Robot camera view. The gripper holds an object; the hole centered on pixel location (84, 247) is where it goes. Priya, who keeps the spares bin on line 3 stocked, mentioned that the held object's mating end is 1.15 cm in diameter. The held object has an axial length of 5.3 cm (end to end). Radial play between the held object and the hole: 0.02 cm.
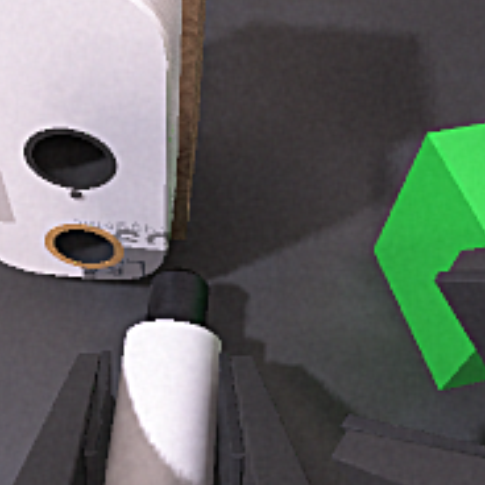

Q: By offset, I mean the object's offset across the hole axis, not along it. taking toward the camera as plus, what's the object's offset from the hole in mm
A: -5.9 mm
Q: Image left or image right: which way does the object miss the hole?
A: Image right
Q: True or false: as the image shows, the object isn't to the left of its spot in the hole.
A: True
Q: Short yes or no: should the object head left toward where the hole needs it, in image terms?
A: Yes
